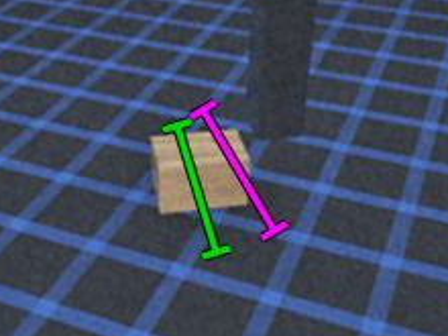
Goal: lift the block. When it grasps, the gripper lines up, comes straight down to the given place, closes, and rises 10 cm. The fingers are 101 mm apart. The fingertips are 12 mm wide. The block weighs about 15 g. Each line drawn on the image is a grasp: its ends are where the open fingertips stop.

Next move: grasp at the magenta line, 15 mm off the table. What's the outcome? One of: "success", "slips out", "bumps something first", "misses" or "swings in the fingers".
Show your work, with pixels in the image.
Open fingertips: (203, 109) and (274, 230)
Way in: clear.
The fingers overlap it by 9 mm from their tips.
Width at the pads: 26 mm
Once gripped, the pads press on it head-on.
Weight: about 15 g
Center of mass: (198, 170), 17 mm horizontally from the middle of where it's gripped
The pads can hold that.
Answer: success
